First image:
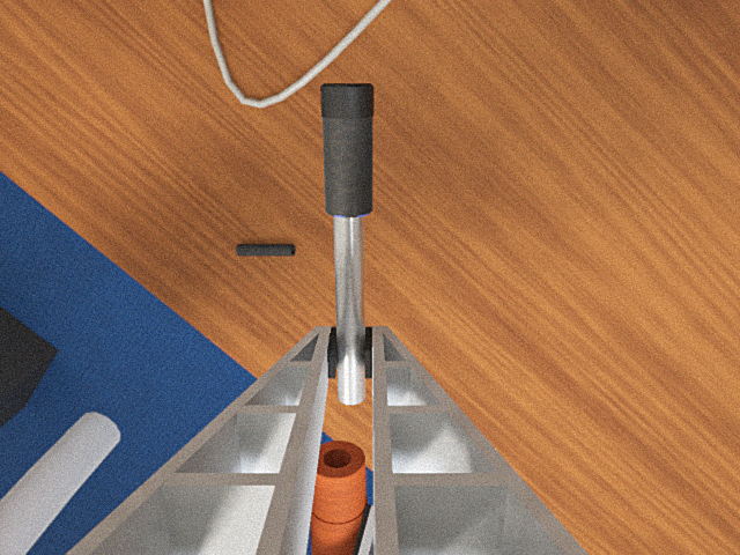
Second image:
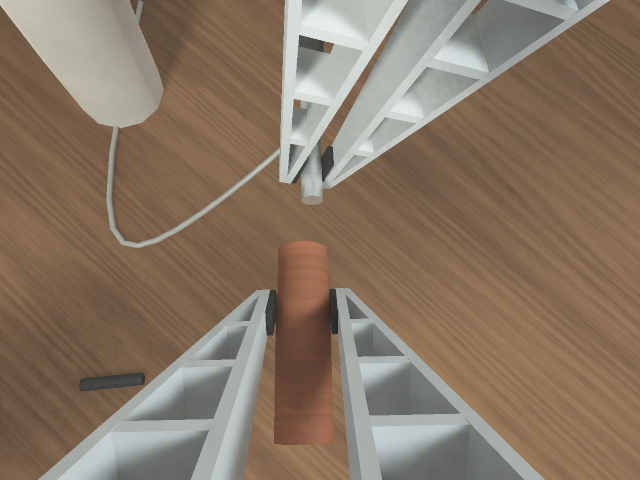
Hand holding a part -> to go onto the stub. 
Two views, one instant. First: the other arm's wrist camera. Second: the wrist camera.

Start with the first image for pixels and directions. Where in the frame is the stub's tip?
[351, 396]
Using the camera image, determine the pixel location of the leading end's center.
[337, 458]
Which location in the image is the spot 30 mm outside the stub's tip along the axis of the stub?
[352, 478]
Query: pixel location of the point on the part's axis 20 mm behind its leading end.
[338, 509]
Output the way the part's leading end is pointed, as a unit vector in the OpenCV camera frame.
[0.00, -0.93, -0.36]
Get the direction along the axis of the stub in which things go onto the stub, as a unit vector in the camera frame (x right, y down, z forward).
[0.00, -0.93, -0.36]
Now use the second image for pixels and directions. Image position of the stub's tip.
[312, 200]
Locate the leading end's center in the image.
[302, 248]
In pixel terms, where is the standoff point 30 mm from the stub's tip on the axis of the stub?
[313, 278]
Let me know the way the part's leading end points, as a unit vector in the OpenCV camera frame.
[-0.02, -0.94, 0.35]
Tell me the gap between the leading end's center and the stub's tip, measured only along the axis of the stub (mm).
20
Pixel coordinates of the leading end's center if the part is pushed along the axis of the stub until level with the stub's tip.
[302, 196]
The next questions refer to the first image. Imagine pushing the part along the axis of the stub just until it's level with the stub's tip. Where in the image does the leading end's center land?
[335, 400]
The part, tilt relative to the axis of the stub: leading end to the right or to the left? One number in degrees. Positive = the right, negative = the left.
0
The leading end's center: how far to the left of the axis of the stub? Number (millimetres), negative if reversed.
5
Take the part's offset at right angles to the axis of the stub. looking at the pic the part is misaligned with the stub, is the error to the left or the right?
to the left
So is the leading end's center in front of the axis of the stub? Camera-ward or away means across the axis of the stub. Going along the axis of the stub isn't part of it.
Yes
